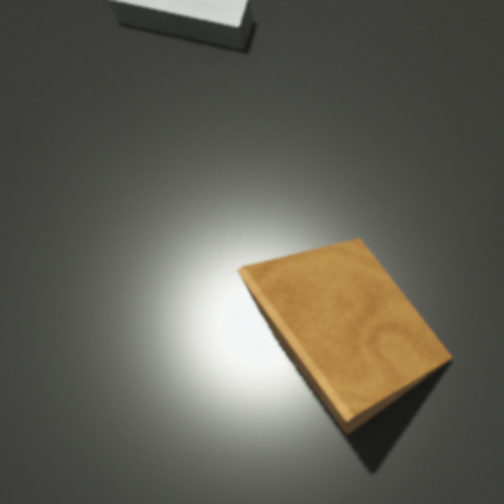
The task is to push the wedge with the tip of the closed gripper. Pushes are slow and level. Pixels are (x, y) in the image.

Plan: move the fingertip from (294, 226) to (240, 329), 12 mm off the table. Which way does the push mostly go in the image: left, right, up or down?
down

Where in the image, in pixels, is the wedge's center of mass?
(338, 335)

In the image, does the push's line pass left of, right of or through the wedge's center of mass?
Left of it

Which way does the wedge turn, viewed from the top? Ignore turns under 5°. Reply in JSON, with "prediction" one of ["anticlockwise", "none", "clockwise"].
{"prediction": "anticlockwise"}
